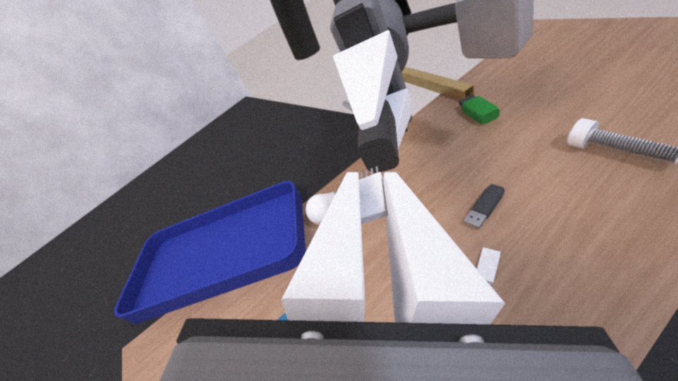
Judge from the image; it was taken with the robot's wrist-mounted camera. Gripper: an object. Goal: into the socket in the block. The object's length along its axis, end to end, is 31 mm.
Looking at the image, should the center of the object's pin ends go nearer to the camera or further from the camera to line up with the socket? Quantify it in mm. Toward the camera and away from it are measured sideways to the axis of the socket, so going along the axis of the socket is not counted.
Nearer, 0.2 mm

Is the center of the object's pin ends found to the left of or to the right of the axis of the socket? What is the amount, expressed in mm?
Left, 1.3 mm

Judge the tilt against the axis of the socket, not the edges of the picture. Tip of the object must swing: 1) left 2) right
2

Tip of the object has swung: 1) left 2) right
1

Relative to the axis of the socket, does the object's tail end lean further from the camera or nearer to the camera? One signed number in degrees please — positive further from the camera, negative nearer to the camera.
-8

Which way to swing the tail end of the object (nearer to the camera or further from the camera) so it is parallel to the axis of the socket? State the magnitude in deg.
Further, 8 deg

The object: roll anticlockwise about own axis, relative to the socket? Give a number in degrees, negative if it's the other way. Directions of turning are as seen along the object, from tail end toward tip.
2

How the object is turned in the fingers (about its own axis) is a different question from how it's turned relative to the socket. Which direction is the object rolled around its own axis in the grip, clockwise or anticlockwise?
Anticlockwise
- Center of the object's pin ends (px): (369, 169)
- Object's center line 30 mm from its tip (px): (373, 215)
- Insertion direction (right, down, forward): [0.08, -0.75, 0.65]
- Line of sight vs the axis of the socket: 40 deg
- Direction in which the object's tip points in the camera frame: [0.03, -0.65, 0.76]
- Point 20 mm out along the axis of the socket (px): (372, 175)
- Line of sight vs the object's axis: 36 deg

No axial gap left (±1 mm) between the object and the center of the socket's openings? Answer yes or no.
No
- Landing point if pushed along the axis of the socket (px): (369, 147)
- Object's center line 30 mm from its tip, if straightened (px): (368, 222)
